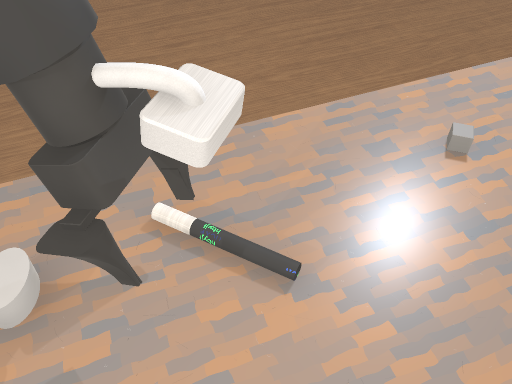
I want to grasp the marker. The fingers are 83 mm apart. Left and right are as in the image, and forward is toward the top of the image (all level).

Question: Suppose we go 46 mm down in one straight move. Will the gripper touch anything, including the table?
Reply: Yes.
